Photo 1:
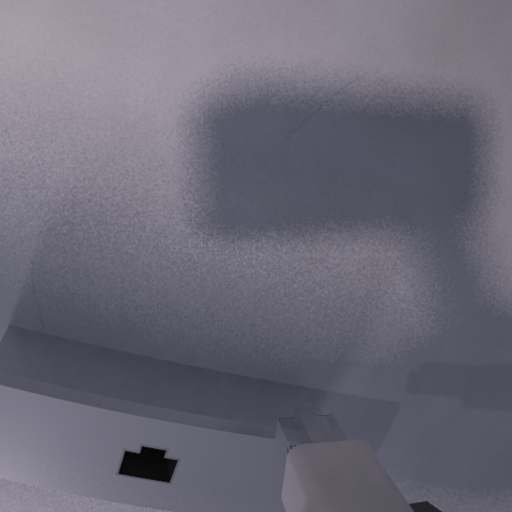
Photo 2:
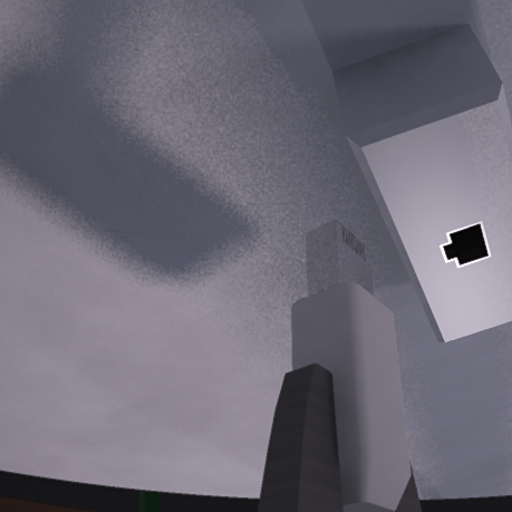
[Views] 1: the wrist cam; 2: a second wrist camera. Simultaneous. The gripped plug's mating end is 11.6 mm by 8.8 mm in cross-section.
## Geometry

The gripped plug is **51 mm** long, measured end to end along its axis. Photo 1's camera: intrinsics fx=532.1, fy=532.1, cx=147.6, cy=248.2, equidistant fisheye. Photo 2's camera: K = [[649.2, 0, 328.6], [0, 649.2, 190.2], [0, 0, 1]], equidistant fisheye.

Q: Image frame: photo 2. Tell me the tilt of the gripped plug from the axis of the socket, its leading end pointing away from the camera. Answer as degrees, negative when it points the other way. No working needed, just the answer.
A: -2.9
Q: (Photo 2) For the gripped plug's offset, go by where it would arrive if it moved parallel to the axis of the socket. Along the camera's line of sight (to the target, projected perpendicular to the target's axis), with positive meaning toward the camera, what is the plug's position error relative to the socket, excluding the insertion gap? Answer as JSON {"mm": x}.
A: {"mm": 24.0}
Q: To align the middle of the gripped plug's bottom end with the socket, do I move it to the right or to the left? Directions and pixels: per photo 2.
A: Right
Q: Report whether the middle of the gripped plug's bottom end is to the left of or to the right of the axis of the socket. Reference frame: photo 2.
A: Left
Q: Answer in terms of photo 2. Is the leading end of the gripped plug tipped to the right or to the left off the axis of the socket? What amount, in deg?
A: Right, 4.9°
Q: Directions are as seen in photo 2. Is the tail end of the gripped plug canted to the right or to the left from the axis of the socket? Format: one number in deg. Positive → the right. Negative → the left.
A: -4.9
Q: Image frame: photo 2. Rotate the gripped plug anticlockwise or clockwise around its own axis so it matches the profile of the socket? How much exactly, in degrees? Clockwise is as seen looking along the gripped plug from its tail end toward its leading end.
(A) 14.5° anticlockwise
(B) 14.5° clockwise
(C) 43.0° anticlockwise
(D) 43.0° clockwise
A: B
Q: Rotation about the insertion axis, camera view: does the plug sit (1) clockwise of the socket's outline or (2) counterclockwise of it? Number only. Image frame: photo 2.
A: 2
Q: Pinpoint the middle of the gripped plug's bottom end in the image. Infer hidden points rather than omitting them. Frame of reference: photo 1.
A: [303, 430]
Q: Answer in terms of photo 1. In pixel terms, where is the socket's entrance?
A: [147, 467]
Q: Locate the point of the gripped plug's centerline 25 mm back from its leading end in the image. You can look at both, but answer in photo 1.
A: [341, 504]
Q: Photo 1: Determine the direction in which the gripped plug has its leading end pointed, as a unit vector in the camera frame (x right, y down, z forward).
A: [0.00, -0.20, 0.98]
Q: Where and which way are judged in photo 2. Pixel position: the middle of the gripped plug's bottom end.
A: [338, 240]
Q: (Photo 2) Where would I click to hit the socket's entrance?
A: [469, 245]
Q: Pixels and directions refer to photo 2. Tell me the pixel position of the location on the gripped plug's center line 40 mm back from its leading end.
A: [352, 444]
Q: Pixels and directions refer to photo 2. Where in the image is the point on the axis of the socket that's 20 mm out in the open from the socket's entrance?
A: [493, 317]
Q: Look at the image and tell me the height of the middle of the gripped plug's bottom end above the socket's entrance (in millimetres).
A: 9.9 mm
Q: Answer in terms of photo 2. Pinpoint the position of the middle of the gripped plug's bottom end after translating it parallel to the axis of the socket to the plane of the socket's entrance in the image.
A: [331, 203]
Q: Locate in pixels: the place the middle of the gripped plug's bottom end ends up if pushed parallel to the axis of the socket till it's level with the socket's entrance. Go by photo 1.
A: [291, 403]
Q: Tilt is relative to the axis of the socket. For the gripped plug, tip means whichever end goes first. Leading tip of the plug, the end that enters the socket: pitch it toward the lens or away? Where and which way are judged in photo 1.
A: Toward the lens
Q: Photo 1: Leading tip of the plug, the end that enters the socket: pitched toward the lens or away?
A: Away
